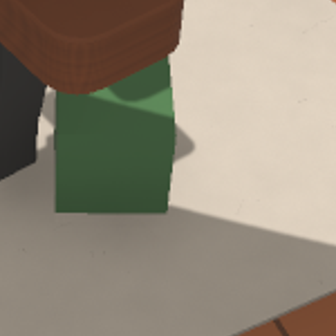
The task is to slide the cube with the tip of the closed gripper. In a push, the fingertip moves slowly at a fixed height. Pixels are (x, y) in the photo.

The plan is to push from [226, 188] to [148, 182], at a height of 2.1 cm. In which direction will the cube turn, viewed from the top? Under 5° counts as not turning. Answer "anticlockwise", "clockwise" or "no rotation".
clockwise
